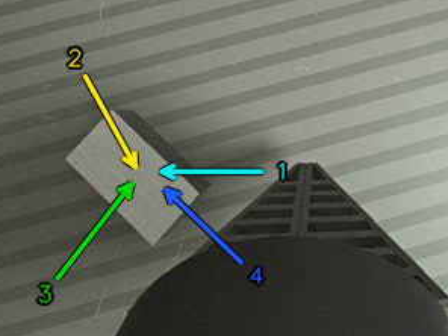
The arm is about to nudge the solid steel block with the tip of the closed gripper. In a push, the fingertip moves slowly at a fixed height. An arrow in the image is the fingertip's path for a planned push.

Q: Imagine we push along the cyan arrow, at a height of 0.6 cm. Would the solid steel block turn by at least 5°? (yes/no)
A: yes
